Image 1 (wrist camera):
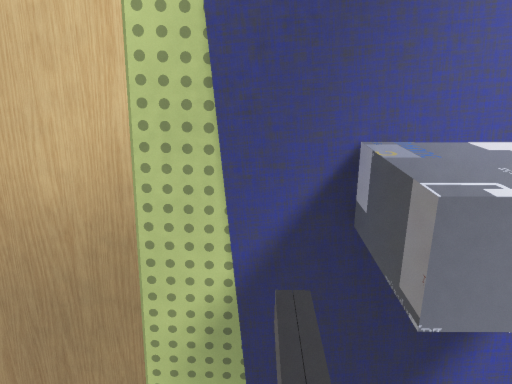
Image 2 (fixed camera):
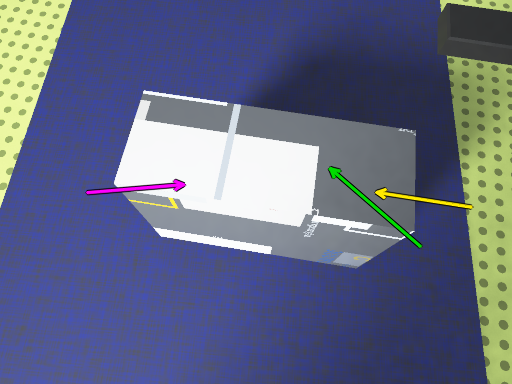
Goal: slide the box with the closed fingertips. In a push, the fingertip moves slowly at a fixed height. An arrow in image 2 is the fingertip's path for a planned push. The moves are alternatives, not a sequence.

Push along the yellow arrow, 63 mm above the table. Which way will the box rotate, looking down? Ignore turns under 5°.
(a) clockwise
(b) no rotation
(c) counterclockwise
b

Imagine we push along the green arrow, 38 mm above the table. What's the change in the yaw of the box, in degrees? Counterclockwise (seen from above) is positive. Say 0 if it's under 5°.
15
